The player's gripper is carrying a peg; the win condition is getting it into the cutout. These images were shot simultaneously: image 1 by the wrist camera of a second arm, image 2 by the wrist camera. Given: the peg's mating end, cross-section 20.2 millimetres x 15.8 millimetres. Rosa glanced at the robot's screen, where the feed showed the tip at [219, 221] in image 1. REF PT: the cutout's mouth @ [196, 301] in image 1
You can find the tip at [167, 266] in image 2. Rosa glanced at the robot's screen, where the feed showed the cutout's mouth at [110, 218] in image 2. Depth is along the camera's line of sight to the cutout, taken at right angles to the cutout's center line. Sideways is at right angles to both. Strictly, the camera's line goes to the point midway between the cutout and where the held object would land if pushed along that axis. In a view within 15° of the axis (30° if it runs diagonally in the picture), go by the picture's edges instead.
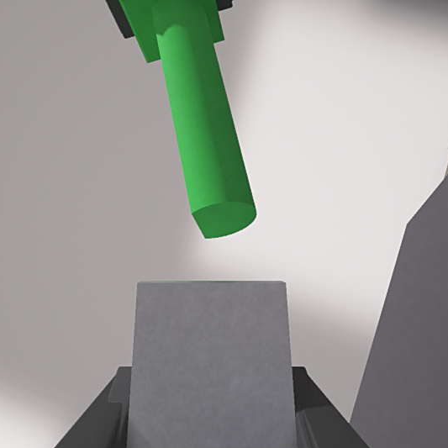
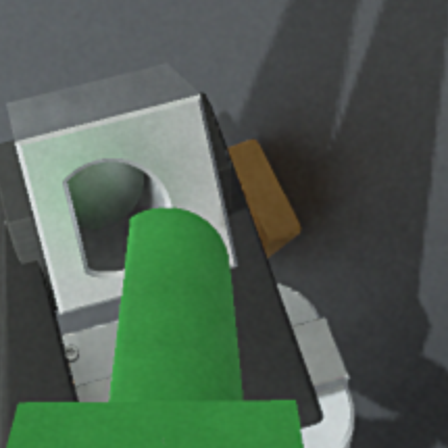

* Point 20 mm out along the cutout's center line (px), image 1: [197, 230]
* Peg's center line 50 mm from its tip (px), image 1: [187, 76]
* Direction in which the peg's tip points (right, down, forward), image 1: [0.19, 0.89, -0.41]
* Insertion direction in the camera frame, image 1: [0.00, 0.91, -0.42]
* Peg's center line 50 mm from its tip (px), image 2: [162, 414]
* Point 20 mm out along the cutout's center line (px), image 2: [126, 253]
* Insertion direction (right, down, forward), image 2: [-0.17, -0.23, 0.96]
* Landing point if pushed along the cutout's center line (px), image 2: [147, 229]
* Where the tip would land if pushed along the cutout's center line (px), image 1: [220, 296]
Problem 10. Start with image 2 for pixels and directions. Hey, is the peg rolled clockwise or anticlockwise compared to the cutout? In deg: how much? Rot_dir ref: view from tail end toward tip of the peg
Clockwise, 11°
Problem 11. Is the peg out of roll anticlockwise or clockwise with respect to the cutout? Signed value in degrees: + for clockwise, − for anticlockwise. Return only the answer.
11
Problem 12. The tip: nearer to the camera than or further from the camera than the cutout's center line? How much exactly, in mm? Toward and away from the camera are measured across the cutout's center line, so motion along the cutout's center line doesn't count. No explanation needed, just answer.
Further, 4.9 mm
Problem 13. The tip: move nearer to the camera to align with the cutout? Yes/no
Yes
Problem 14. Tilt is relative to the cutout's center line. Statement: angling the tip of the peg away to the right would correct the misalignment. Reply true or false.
false
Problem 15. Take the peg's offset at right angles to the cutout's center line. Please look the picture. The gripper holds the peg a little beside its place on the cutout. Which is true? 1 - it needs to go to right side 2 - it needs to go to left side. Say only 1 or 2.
2
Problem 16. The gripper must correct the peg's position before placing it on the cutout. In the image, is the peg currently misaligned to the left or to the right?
To the right
